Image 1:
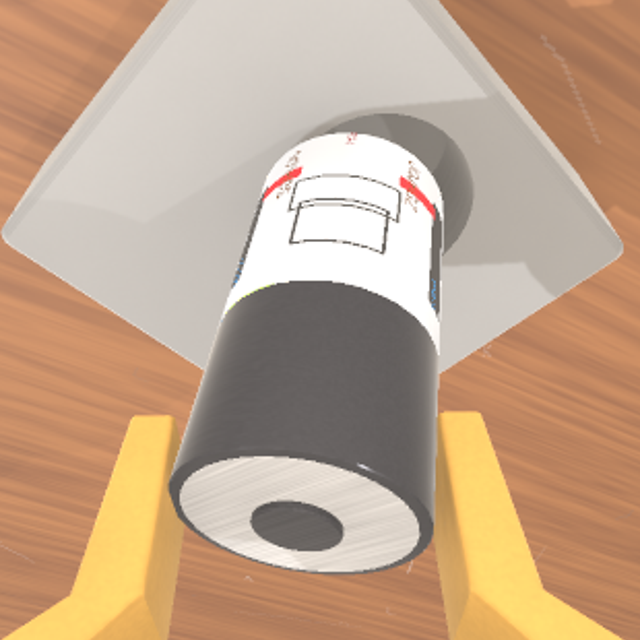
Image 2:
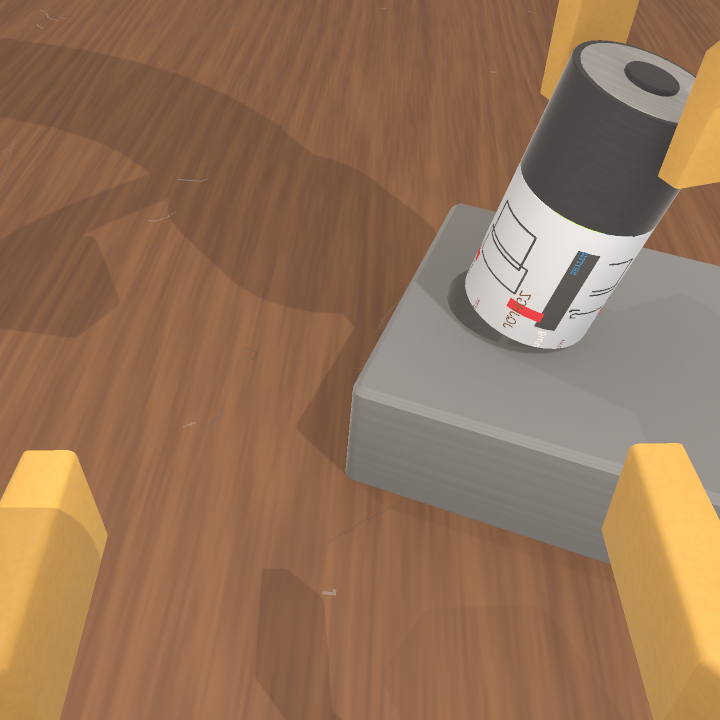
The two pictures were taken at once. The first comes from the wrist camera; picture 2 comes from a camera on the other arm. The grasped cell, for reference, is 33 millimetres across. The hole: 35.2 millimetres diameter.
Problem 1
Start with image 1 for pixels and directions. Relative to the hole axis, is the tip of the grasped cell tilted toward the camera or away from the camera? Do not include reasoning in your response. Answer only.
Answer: Toward
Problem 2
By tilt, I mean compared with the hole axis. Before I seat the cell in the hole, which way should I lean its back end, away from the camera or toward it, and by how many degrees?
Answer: Toward the camera, by 6 degrees.
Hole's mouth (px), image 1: (379, 205)
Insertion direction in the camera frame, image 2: [-0.07, 0.74, 0.67]
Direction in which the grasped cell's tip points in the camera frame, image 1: [0.15, -0.76, 0.64]
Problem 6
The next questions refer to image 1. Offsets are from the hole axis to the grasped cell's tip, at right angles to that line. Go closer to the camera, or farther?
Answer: Farther.
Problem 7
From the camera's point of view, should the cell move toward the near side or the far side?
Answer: Toward the far side.
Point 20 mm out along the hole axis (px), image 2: (530, 237)
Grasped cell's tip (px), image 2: (526, 301)
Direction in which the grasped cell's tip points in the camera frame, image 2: [-0.26, 0.66, 0.71]
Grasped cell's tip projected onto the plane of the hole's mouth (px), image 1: (349, 200)
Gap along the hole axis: 5 mm
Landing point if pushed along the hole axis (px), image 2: (522, 316)
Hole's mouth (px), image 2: (514, 302)
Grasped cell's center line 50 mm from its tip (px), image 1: (310, 446)
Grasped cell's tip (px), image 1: (351, 213)
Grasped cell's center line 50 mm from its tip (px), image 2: (623, 129)
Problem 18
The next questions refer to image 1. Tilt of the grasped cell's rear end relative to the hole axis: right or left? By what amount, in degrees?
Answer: Left, 10°
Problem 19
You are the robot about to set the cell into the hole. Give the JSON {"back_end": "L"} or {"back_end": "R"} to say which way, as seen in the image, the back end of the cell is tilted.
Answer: {"back_end": "L"}
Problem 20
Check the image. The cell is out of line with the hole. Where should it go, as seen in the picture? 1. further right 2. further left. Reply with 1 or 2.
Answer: 1
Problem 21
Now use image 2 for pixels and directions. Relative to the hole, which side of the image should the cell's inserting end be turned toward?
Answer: Right
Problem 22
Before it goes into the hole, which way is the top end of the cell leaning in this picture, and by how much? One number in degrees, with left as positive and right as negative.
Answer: -12°
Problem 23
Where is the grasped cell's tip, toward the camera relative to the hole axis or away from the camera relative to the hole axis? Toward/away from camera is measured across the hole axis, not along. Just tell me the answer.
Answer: Toward
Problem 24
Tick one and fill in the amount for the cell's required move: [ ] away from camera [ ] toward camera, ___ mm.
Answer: Away from camera, 5 mm
